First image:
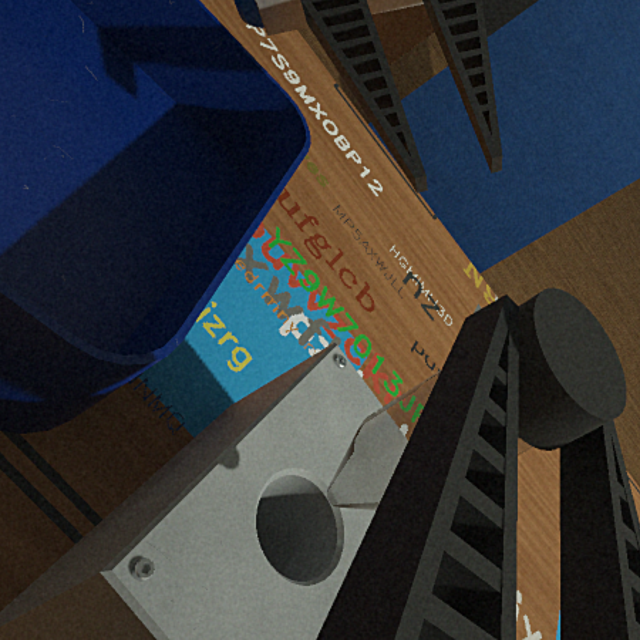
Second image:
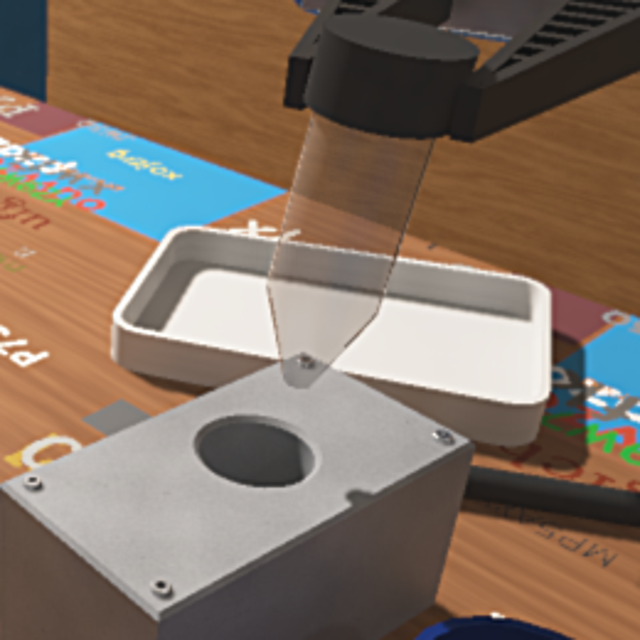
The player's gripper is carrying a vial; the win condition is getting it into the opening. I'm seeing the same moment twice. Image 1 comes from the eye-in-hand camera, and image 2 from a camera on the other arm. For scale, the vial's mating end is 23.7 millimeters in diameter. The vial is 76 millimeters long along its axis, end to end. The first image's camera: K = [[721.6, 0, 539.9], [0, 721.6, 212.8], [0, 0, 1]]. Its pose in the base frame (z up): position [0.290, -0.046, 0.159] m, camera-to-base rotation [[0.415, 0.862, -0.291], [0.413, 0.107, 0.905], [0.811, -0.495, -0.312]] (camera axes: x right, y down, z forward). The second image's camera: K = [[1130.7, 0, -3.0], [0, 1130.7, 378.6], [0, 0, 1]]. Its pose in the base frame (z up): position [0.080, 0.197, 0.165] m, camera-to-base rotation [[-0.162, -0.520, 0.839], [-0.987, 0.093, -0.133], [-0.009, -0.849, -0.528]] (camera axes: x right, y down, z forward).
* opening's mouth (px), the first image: [302, 524]
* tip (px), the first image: [337, 494]
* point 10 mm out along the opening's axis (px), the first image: [330, 510]
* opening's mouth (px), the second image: [257, 449]
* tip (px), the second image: [296, 381]
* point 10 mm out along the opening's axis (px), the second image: [262, 413]
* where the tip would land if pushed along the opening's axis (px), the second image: [286, 451]
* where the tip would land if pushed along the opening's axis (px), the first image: [281, 523]
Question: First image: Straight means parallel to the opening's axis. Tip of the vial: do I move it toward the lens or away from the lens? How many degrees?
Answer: Toward the lens, 6°
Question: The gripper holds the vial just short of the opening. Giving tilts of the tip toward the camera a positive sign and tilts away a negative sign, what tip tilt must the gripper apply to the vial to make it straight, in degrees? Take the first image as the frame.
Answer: +6°
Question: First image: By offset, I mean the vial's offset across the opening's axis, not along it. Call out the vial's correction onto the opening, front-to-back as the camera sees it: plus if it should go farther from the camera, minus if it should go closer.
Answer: +6 mm
